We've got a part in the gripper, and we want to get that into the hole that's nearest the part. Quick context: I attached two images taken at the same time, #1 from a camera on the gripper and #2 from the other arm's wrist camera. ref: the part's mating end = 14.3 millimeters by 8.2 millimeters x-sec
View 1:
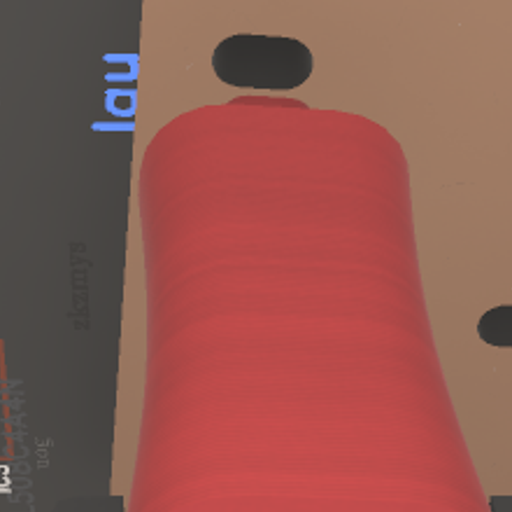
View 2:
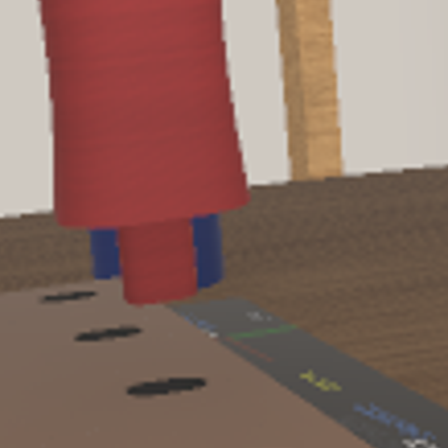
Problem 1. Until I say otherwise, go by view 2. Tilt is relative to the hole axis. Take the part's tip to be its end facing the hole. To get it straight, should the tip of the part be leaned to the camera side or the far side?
Lean it 3.3° to the camera side.

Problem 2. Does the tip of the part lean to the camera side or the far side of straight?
It leans to the far side, by 3.3°.

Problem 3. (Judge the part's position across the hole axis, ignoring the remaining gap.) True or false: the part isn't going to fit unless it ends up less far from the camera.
False
